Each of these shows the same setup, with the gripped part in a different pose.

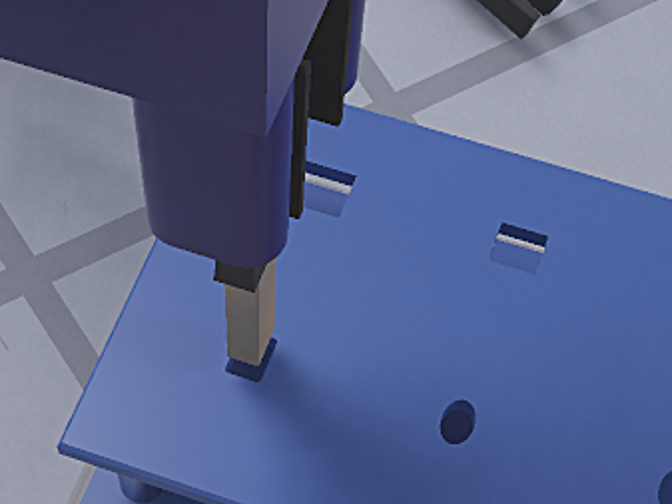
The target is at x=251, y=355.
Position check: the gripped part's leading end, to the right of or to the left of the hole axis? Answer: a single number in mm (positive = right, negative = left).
0.0

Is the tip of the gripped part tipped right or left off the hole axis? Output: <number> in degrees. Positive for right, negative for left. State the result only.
0

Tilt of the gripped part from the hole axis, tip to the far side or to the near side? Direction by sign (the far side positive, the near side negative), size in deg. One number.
0

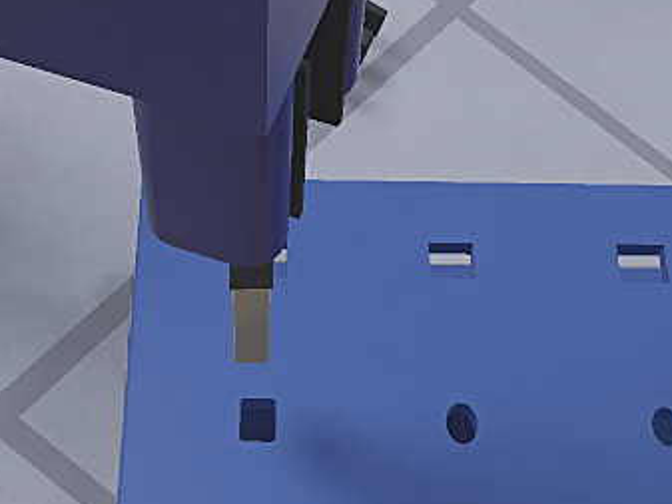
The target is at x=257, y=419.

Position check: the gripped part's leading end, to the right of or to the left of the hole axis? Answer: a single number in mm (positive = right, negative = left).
-0.7

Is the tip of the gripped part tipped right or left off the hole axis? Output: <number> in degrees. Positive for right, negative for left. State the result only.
0

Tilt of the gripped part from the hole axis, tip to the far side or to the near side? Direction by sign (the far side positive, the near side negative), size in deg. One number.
4

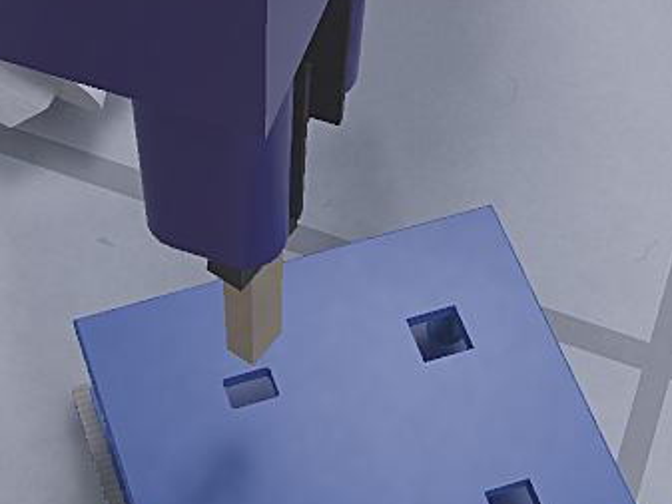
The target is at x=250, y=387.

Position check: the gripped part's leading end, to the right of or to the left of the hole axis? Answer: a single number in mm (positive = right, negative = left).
0.4

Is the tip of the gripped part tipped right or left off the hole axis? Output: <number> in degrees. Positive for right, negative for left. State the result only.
1

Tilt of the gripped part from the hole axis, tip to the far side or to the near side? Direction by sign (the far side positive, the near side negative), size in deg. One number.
0

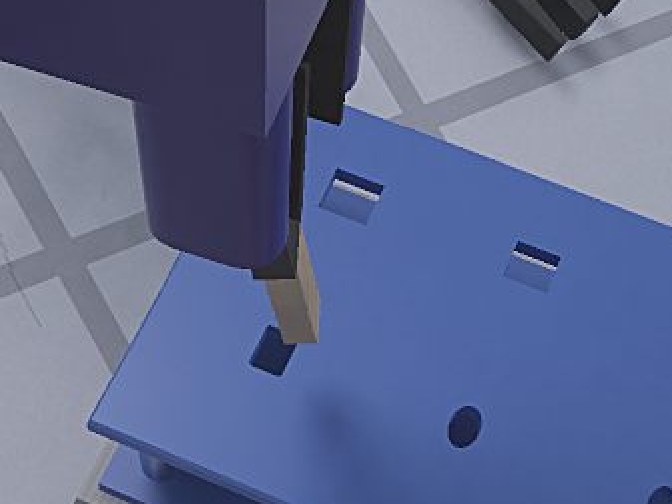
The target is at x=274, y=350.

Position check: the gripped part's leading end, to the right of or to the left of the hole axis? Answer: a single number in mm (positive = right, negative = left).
2.6

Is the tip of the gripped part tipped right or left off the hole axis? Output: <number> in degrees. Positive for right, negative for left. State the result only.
12

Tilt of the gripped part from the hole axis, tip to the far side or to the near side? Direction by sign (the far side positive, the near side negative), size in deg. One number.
4

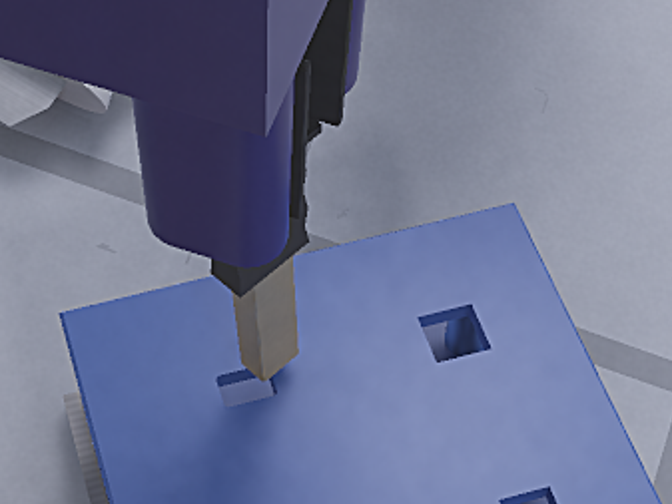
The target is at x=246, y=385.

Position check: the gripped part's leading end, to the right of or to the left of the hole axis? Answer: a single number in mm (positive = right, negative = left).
2.4

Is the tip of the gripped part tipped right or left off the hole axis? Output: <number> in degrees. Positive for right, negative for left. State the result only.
2

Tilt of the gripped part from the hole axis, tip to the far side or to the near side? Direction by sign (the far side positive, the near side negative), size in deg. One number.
1

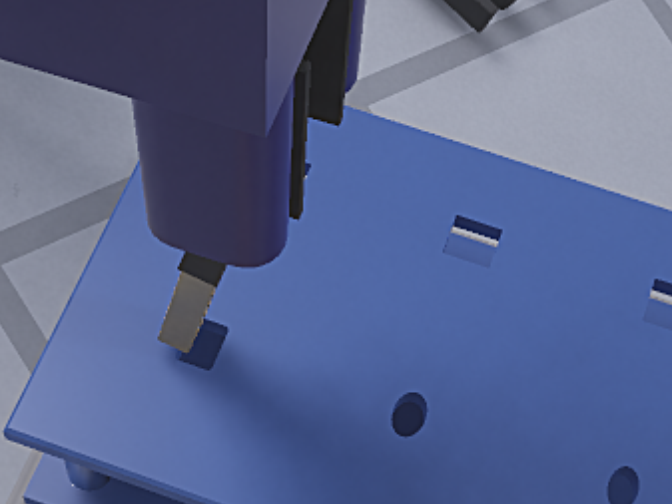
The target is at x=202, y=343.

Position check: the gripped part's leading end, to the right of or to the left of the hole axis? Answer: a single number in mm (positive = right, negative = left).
-2.1

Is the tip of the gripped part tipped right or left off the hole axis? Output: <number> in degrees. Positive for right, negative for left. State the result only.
-11

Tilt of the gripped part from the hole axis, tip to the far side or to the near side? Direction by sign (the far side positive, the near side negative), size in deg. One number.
2

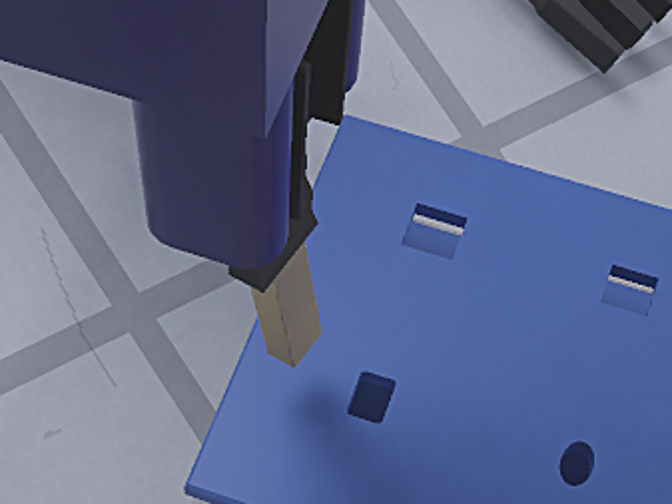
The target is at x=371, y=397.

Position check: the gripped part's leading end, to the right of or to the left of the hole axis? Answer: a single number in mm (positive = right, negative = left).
-8.3

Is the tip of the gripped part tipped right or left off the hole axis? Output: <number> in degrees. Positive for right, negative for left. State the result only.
8

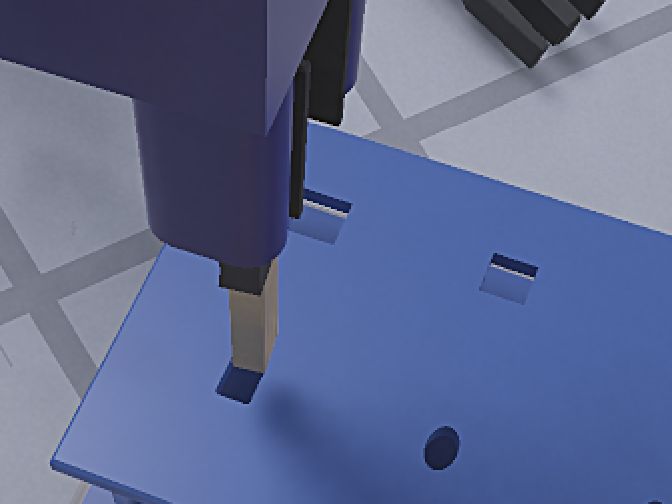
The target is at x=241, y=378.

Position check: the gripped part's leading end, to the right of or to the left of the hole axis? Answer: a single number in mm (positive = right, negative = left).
1.5

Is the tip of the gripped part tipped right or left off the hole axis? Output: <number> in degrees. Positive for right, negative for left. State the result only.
0

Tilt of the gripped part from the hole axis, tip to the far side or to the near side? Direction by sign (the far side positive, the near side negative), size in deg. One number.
-1
